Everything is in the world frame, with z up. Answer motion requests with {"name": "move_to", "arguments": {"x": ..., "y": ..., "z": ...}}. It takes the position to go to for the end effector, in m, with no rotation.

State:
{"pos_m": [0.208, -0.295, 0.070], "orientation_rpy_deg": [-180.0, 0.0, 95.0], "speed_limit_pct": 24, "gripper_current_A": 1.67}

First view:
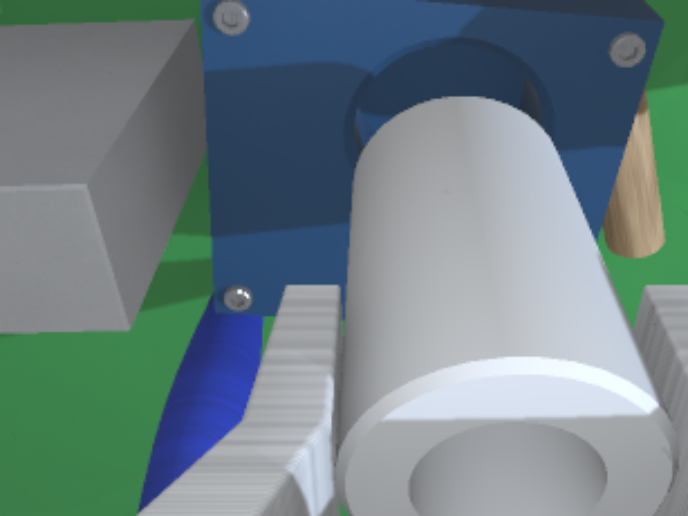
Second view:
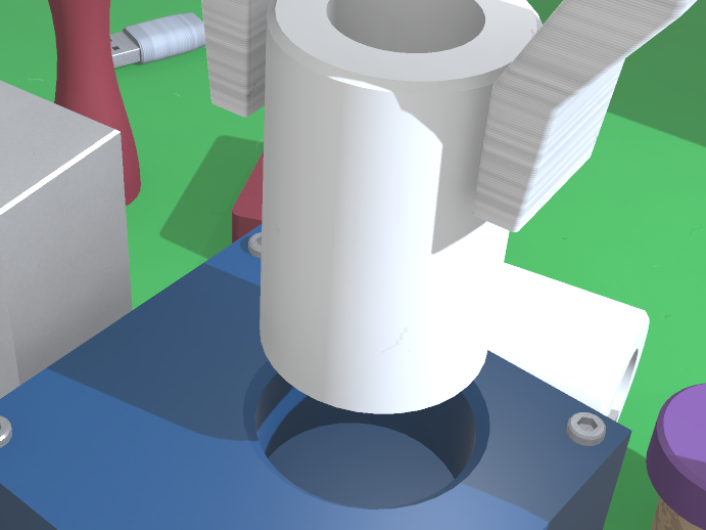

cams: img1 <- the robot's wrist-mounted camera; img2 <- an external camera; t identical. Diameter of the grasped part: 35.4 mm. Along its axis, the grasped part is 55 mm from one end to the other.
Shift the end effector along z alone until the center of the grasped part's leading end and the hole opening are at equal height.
{"name": "move_to", "arguments": {"x": 0.208, "y": -0.295, "z": 0.052}}

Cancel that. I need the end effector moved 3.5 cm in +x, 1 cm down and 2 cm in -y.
{"name": "move_to", "arguments": {"x": 0.243, "y": -0.315, "z": 0.060}}
